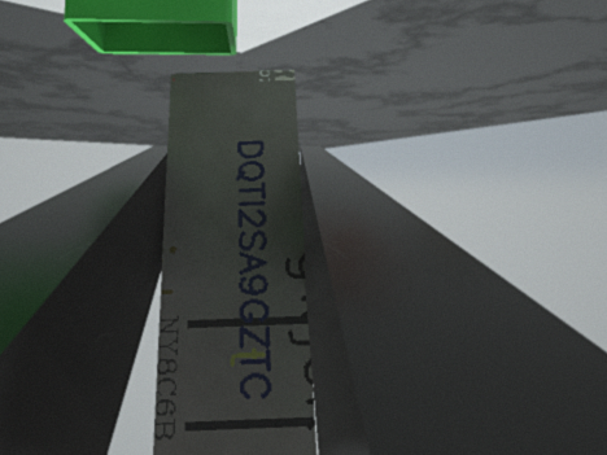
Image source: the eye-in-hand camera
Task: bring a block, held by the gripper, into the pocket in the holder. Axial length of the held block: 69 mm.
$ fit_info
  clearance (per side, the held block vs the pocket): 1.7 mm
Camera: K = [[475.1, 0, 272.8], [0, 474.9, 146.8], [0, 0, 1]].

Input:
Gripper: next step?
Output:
Tilt the block's tail end 16 degrees further from the camera, pivoting on its tip. Roll it 2 degrees clockwise, as seen from its tail end. Move the block 16.0 mm to the left and 4.5 mm nearer to the camera. Then guide it straight in.

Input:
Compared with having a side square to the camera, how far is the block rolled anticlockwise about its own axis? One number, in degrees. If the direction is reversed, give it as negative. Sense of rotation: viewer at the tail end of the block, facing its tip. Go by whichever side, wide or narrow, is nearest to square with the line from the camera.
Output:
4

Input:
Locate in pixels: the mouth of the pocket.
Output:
[159, 38]

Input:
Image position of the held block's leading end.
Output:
[235, 88]

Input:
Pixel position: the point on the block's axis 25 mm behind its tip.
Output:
[236, 201]

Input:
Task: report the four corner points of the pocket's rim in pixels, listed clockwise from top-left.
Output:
[70, 21], [225, 23], [231, 53], [103, 51]

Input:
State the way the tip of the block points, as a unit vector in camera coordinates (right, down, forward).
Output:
[-0.04, -0.93, 0.36]

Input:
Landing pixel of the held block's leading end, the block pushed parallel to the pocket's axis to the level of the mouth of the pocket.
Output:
[236, 49]
